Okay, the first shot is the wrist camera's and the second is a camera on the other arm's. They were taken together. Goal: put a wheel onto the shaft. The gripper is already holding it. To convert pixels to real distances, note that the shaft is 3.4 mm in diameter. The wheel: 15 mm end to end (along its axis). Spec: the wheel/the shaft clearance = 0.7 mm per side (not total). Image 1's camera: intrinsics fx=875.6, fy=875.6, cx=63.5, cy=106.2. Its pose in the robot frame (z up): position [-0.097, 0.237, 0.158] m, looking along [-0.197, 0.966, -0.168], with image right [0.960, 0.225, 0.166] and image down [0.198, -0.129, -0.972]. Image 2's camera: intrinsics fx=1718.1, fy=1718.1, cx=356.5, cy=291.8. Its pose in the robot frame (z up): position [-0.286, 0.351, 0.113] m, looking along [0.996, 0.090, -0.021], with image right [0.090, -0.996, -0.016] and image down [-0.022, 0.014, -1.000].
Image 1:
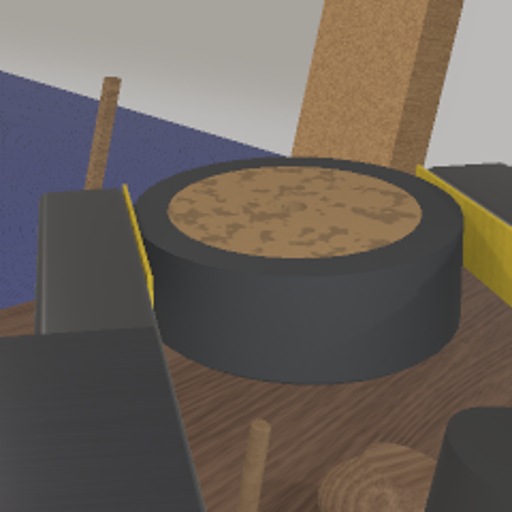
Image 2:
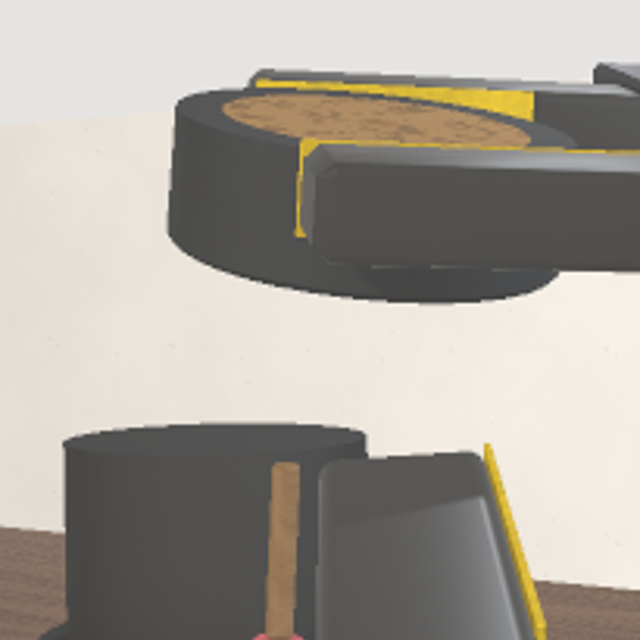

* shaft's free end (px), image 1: (261, 423)
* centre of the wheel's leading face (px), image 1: (292, 301)
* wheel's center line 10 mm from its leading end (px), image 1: (290, 240)
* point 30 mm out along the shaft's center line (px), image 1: (289, 255)
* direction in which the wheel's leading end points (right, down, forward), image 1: [0.08, 0.96, 0.25]
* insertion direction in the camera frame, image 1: [-0.10, 0.97, 0.22]
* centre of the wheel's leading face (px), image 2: (363, 250)
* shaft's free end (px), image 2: (286, 463)
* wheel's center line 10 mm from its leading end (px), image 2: (372, 167)
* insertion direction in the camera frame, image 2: [-0.05, 1.00, 0.08]
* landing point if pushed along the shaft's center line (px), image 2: (353, 466)
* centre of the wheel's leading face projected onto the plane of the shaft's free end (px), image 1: (266, 451)
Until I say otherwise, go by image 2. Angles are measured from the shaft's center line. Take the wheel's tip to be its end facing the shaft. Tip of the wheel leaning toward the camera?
No
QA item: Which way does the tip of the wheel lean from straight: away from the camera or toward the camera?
The tip leans 10° away from the camera.
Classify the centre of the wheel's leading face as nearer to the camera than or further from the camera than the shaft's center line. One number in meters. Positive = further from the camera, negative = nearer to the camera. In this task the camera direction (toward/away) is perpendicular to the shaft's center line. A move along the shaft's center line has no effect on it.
0.000
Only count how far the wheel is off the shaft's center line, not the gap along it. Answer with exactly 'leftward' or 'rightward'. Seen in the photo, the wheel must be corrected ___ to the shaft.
leftward
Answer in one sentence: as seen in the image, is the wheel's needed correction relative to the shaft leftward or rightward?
Its needed correction is leftward.
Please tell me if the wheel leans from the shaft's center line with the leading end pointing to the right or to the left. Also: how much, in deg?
3° left
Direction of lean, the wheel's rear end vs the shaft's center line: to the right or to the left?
right
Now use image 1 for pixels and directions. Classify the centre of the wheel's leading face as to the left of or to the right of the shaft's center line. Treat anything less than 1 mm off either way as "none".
right
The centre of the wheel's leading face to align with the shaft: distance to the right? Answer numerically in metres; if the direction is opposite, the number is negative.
-0.002
